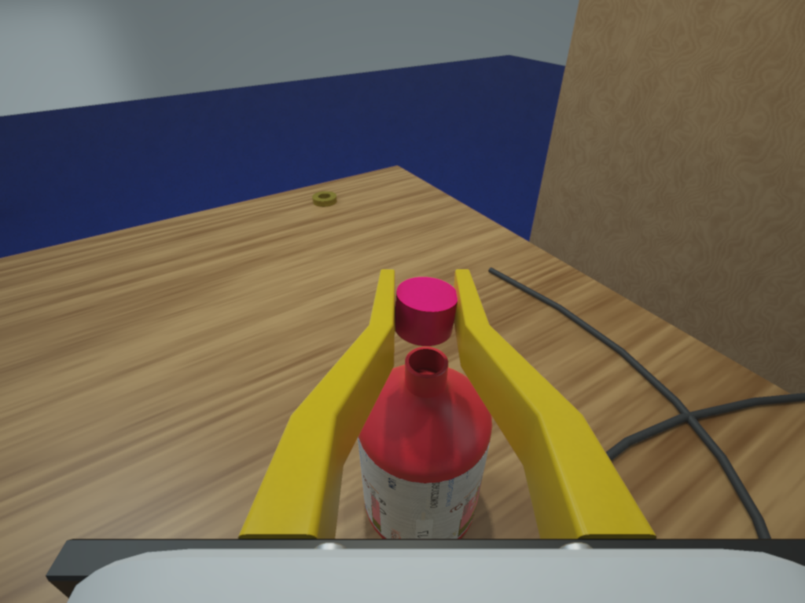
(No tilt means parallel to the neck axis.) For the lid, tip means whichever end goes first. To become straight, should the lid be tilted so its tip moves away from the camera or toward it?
It should be tilted so its tip moves away from the camera.
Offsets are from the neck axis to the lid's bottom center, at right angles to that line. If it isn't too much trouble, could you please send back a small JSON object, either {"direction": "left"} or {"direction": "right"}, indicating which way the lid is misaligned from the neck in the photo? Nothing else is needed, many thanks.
{"direction": "left"}
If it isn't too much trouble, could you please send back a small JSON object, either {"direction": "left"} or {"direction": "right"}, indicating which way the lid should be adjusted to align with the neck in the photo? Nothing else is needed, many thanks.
{"direction": "right"}
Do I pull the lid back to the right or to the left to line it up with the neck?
right
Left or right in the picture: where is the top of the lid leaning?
Right
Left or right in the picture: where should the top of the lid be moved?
Left
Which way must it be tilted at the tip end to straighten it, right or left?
right
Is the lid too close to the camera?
Yes.
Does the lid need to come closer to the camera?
No.
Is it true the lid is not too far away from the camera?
Yes
